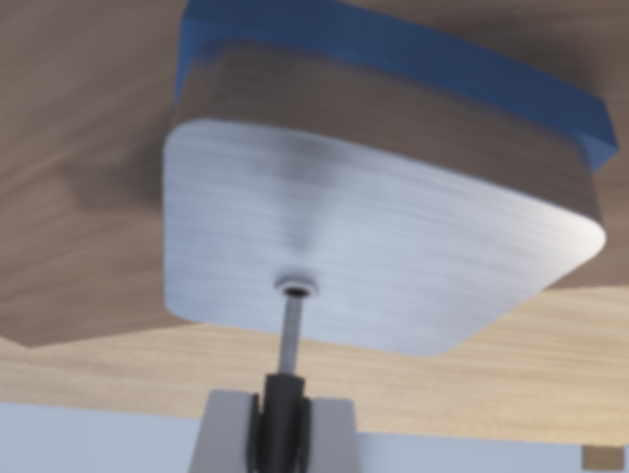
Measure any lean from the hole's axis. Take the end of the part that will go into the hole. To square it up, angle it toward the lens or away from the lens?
Away from the lens
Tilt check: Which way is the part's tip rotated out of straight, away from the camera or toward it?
The tip is rotated 5° toward the camera.
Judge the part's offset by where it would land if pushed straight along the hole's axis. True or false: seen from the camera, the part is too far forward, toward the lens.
True
